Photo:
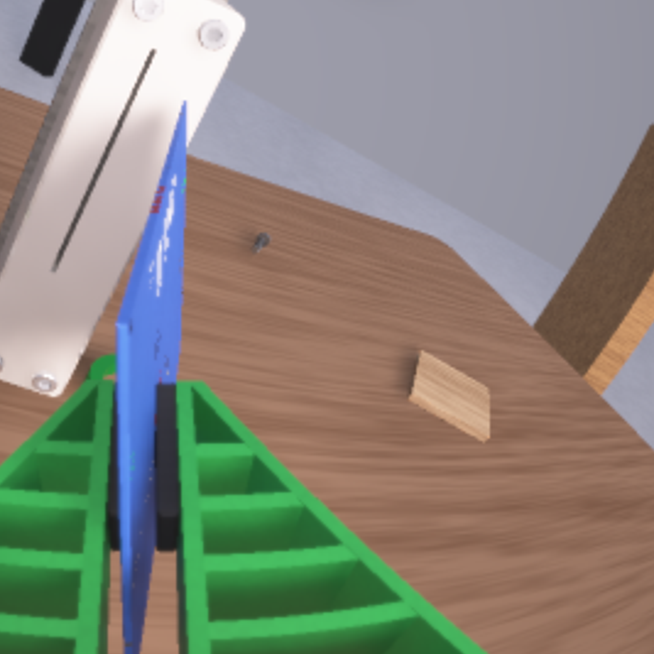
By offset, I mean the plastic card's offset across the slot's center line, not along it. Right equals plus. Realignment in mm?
-15.4 mm
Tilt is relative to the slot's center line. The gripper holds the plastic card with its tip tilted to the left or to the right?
The tip is tilted to the right.
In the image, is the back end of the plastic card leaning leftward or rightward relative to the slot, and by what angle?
Leftward, 9°
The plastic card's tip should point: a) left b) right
a
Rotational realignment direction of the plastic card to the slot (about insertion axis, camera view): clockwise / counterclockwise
clockwise
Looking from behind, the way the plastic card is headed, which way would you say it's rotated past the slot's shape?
Counterclockwise.
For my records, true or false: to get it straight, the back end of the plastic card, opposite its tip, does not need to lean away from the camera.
False
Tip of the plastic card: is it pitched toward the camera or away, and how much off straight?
Away, 7°
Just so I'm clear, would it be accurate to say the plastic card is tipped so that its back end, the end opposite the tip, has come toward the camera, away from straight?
Yes
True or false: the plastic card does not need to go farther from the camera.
True
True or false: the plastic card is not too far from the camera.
False
